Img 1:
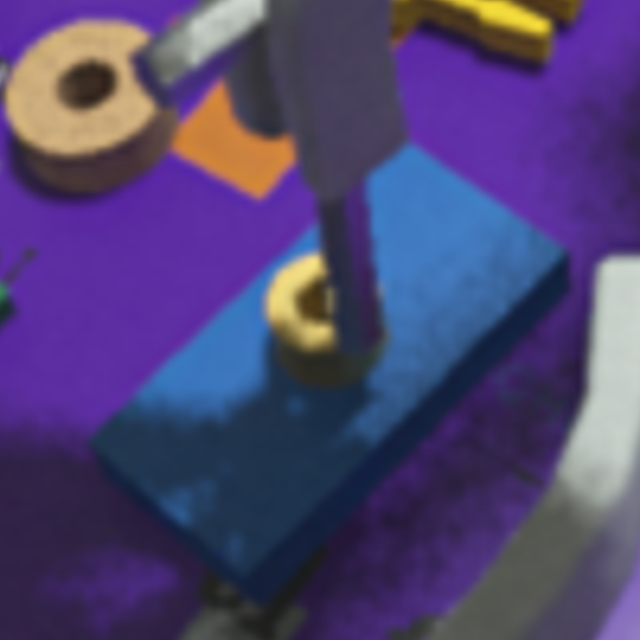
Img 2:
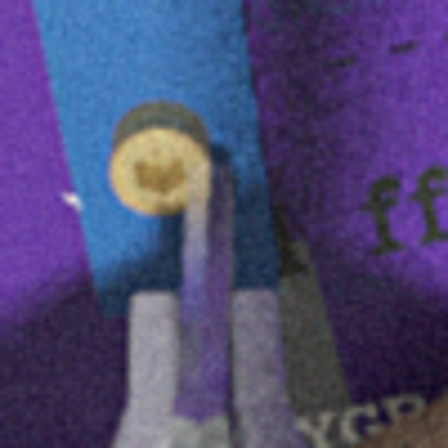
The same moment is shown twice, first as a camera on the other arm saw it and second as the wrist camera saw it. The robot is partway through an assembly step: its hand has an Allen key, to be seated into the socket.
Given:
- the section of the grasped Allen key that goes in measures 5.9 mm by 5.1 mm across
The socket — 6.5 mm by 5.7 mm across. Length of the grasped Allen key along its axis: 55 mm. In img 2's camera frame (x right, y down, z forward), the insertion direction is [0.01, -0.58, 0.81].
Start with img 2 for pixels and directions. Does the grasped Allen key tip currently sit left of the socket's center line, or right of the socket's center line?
right
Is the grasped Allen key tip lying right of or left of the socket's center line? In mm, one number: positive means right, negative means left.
6
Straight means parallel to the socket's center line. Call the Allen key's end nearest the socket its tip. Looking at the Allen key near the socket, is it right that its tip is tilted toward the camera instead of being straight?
No
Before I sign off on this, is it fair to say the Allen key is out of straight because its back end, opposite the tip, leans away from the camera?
No
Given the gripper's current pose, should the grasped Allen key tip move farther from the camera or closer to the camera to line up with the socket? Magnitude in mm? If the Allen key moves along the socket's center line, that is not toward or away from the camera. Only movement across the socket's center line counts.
0 mm
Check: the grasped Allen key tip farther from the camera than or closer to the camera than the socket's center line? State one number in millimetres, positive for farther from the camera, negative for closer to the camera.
0
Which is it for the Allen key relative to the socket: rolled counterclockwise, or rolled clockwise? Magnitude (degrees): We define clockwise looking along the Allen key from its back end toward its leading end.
clockwise, 1.7°
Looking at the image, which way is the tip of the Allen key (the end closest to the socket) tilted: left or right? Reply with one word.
right
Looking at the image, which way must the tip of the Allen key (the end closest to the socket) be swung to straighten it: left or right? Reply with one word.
left
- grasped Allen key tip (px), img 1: (357, 335)
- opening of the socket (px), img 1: (322, 299)
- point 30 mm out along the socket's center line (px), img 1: (279, 127)
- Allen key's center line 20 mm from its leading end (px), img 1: (342, 213)
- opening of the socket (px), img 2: (160, 175)
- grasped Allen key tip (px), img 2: (211, 177)
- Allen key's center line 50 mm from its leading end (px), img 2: (203, 414)
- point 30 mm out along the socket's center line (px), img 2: (157, 322)
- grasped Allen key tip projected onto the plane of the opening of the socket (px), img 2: (211, 176)
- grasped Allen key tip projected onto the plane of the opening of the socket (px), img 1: (357, 337)
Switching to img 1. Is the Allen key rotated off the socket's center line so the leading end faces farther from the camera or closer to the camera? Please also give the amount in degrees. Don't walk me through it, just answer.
closer, 3.9°
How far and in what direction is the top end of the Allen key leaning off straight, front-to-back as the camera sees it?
3.9° away from the camera
